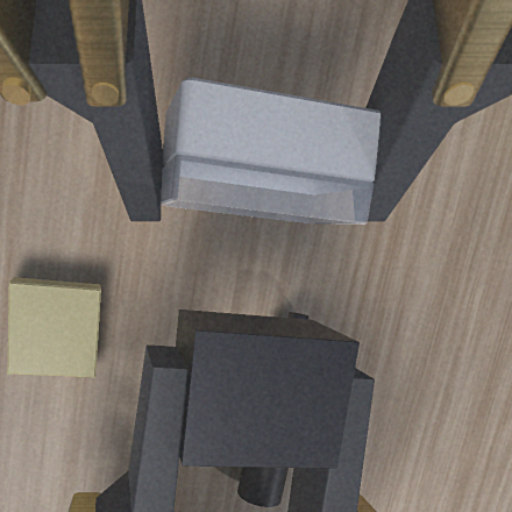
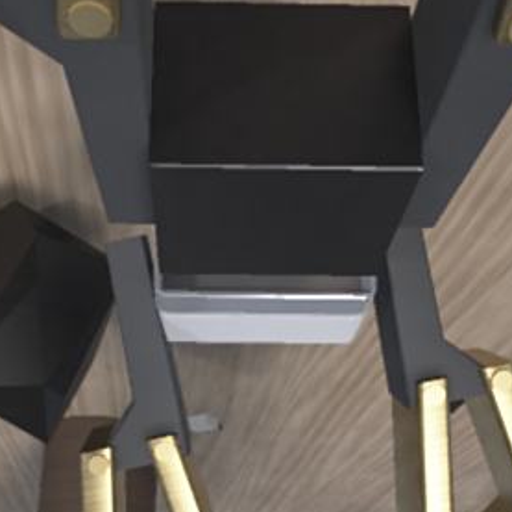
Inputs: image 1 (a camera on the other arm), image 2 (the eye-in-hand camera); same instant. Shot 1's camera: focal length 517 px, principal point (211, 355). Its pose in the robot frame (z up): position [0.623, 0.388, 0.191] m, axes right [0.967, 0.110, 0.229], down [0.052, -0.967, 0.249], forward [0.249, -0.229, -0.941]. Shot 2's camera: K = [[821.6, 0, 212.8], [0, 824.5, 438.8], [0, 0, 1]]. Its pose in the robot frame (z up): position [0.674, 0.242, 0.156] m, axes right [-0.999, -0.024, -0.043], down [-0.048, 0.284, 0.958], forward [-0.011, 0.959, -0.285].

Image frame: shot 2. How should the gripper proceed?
Move the grasped block 13.1 mm away from the camera. Then guide it straight in.
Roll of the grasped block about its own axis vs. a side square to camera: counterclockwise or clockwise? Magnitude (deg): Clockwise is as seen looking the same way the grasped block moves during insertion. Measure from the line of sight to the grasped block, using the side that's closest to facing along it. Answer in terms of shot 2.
Counterclockwise, 8 degrees
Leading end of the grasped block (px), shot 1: (262, 324)
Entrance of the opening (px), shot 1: (254, 214)
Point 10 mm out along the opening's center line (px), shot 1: (249, 254)
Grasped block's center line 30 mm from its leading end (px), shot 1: (247, 440)
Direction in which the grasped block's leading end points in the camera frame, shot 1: [0.11, -0.97, -0.23]
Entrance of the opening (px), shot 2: (264, 218)
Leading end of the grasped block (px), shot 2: (266, 204)
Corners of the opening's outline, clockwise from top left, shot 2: (162, 147), (363, 150), (371, 292), (159, 290)
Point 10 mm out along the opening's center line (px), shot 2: (268, 191)
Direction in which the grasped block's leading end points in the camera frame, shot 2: [-0.02, 0.28, 0.96]
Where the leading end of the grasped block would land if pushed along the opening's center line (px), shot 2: (255, 274)
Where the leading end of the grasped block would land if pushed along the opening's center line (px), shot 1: (277, 214)
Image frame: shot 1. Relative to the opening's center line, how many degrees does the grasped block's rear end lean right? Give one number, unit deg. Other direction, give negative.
0
